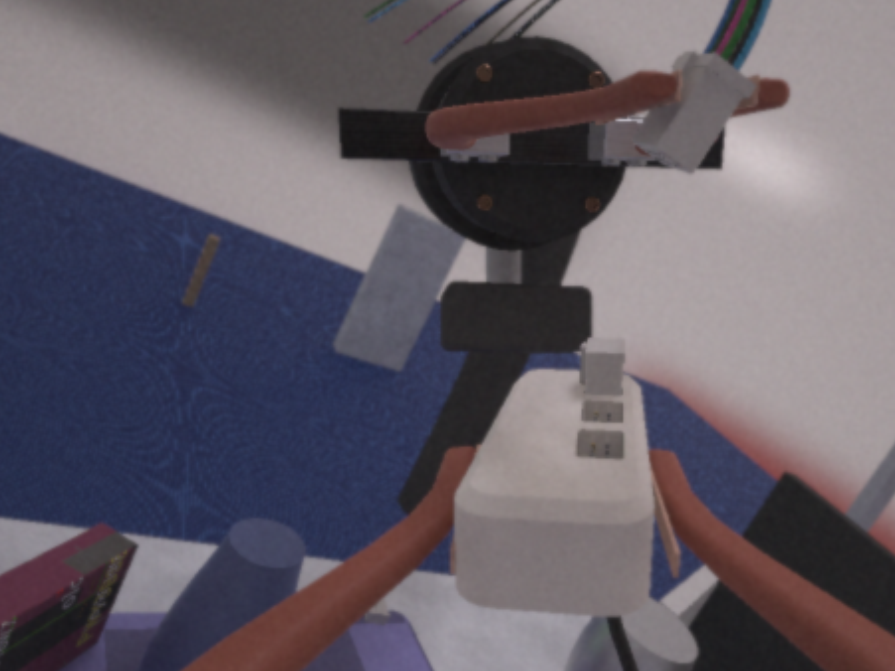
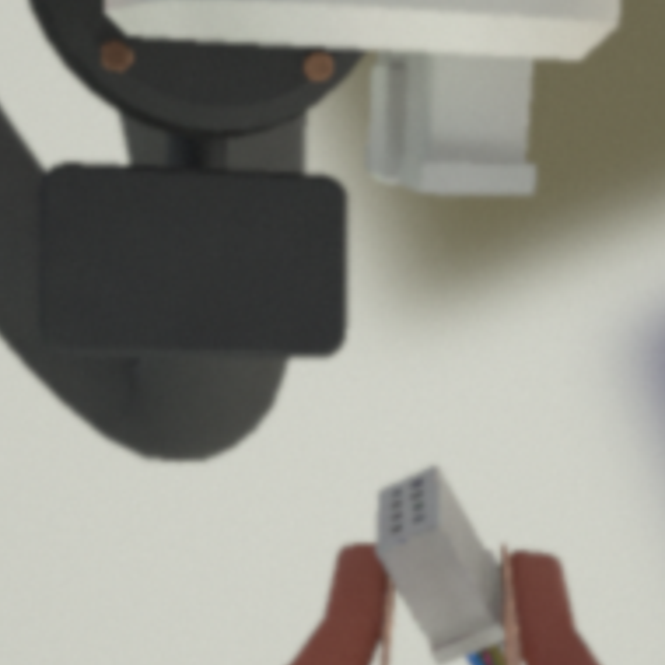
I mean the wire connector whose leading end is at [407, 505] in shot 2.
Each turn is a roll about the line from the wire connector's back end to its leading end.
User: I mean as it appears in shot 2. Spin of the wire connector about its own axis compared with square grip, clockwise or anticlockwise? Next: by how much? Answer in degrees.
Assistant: 2.5° anticlockwise
